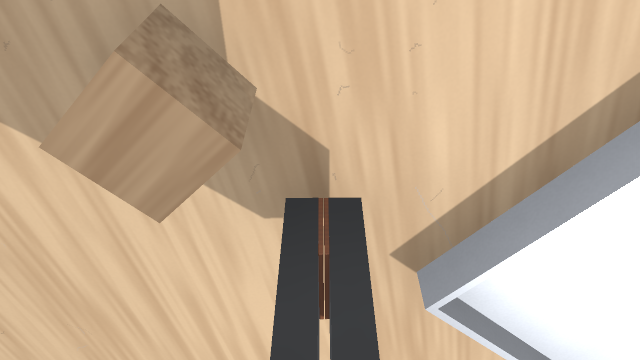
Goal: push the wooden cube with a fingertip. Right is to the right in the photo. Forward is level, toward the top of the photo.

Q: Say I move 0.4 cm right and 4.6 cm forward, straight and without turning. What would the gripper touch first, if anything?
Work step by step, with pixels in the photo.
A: Path of the gripper's tip: [323, 231] to [346, 40]
Height above the table: 1.0 cm to 1.0 cm
Nothing is in the way.
Answer: Nothing

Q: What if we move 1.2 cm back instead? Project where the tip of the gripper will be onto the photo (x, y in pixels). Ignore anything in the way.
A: [323, 265]

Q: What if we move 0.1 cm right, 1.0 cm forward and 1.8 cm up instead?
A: [329, 259]

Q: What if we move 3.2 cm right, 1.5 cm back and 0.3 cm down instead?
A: [444, 266]
